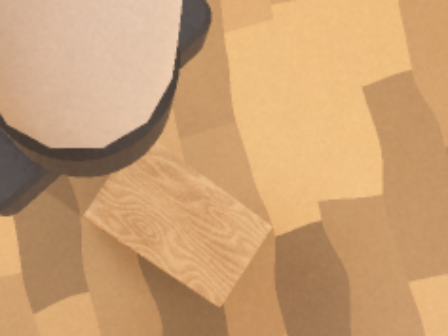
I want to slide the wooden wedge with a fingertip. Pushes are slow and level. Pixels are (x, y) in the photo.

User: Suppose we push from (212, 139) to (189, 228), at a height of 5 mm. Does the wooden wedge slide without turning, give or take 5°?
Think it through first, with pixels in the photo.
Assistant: In the photo, it goes mostly down.
The center of mass is at (161, 210).
The push's line passes right of the center of mass.
Pushing down, right of the center of mass, turns it clockwise.
Answer: No
